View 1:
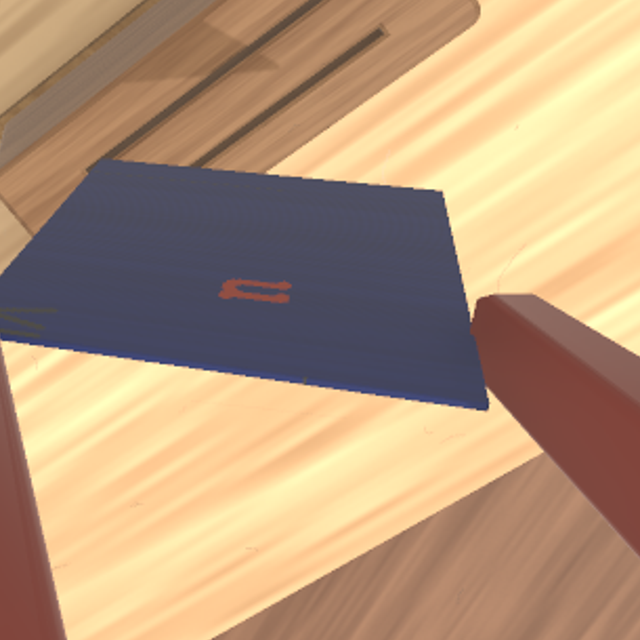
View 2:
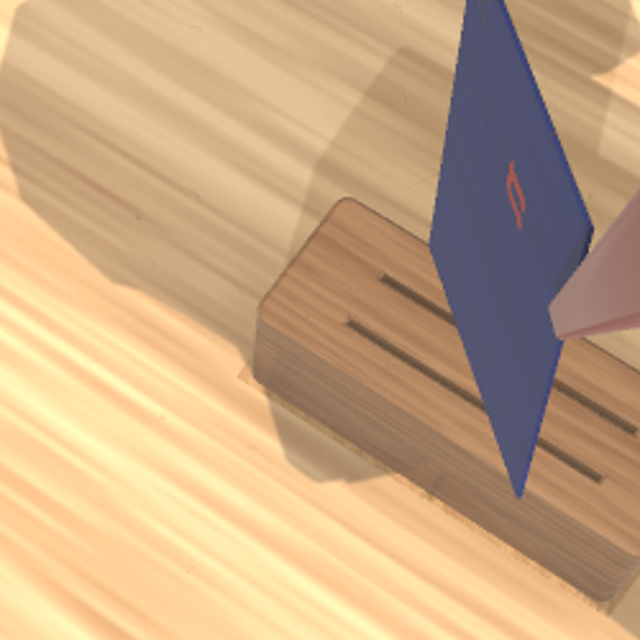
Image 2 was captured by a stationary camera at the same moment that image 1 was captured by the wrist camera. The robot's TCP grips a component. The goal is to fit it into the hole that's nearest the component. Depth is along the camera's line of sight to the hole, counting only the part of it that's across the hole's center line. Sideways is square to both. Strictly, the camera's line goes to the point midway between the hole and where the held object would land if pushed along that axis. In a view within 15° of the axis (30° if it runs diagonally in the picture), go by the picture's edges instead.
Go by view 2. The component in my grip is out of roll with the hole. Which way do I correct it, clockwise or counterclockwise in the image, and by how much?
Counterclockwise, by 41.5°.

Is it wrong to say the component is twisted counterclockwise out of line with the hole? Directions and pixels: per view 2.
Yes

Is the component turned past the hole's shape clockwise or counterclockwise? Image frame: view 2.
clockwise

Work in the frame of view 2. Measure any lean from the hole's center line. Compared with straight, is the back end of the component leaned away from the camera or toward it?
Away from the camera

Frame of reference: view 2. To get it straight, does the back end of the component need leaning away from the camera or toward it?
Toward the camera

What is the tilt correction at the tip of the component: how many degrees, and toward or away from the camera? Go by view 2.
10.7° away from the camera

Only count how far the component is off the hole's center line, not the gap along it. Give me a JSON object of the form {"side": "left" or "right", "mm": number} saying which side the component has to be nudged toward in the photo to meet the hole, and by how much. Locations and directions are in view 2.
{"side": "right", "mm": 2}

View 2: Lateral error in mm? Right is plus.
-2 mm

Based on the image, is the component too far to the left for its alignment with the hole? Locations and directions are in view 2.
Yes

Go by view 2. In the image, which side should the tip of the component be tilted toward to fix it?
Left

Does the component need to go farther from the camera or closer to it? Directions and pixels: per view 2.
Farther from the camera, by 2 mm.

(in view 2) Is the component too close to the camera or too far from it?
Too close
